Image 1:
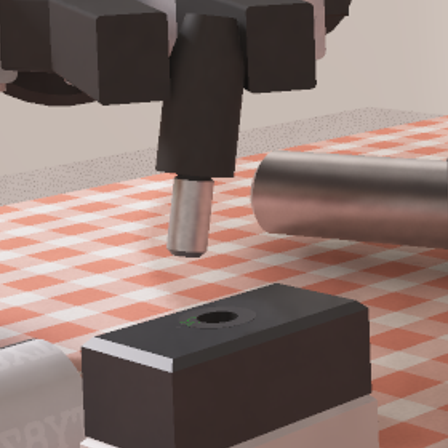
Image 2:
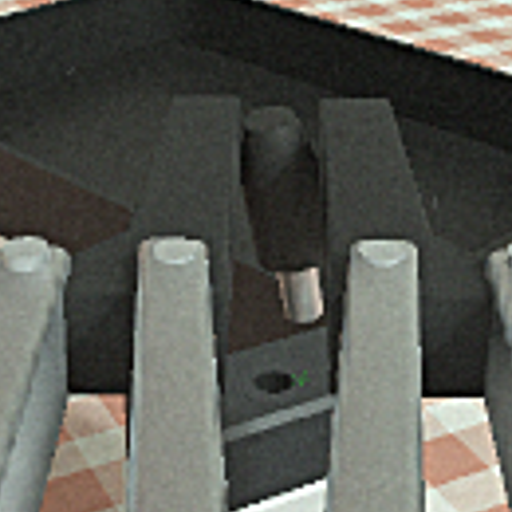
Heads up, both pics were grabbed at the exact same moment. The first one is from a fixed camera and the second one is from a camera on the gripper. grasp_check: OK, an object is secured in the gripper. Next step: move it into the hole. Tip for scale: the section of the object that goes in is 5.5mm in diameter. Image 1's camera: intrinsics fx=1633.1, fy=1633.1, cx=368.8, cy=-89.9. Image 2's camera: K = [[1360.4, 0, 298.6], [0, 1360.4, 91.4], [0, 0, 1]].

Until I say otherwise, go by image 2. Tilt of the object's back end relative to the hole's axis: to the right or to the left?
Left

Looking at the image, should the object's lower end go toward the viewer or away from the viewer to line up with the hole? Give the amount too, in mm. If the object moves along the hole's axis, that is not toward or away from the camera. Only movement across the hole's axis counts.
Toward, 2.6 mm

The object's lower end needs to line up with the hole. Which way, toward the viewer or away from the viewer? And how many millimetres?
Toward, 2.6 mm

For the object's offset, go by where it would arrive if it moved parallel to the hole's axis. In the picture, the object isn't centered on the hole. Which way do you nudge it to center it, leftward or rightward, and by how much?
Leftward, 4.4 mm

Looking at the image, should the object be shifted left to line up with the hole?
Yes

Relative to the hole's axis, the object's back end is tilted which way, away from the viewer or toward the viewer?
Toward

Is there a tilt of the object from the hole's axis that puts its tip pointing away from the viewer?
Yes
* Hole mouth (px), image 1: (217, 317)
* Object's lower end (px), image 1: (186, 255)
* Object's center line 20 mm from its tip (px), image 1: (201, 106)
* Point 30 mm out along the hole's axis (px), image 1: (208, 100)
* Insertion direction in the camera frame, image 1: [0.04, 1.00, 0.03]
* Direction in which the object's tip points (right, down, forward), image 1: [-0.10, 0.99, -0.11]
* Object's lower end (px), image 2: (305, 315)
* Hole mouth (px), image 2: (273, 382)
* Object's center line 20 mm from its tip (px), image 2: (283, 197)
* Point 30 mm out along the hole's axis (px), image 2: (275, 194)
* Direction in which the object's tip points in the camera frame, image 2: [0.15, 0.88, 0.45]
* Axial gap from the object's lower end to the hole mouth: 9.6 mm
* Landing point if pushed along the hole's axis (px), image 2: (304, 372)
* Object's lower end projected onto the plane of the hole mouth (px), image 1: (188, 326)

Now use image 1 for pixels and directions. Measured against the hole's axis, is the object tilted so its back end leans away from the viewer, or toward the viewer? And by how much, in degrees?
Away, 7°

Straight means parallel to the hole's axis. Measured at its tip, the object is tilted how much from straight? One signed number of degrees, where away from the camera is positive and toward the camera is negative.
-7°

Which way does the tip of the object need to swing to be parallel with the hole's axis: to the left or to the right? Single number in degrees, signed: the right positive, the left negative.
8

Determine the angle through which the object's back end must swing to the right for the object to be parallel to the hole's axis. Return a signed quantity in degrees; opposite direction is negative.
-8

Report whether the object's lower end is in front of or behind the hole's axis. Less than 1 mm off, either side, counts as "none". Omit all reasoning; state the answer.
In front
